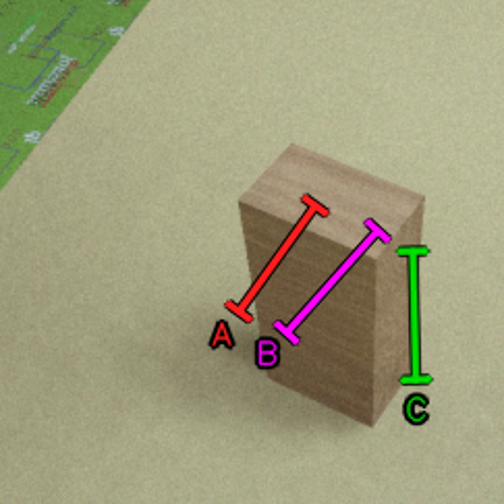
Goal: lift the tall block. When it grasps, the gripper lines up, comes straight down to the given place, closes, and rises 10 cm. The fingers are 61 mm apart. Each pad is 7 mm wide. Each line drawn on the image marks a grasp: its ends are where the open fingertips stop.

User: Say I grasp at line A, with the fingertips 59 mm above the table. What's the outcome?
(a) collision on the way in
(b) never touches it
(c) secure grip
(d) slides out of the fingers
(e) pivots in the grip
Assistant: c
